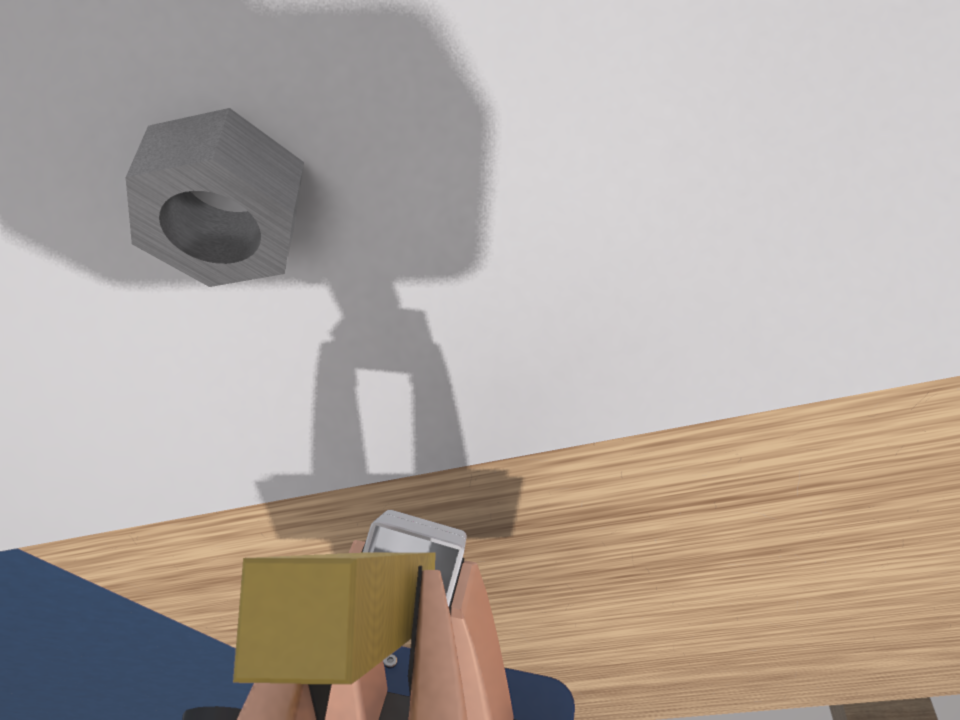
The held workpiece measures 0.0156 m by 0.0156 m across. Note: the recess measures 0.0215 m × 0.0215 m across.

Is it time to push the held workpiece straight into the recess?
No. Tilt the held workpiece's back end 4° right and 9° down in the image, pivoting on its tip. Roll it 16° clockwise, as seen from its back end. Then slide it straight in.
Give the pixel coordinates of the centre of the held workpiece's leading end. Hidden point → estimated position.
(402, 586)
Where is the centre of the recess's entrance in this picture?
(405, 580)
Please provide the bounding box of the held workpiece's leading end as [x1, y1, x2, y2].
[372, 555, 432, 617]
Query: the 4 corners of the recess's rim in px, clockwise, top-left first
(375, 525), (459, 549), (435, 636), (350, 611)
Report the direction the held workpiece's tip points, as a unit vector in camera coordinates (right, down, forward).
[0.07, 0.25, 0.97]
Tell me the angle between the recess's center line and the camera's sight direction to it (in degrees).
13
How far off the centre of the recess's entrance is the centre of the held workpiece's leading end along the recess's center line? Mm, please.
Unclear when looking along the axis: probably 2 to 22 mm. A look from the side would settle it.
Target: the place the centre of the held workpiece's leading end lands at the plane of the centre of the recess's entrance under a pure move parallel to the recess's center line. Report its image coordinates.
(405, 581)
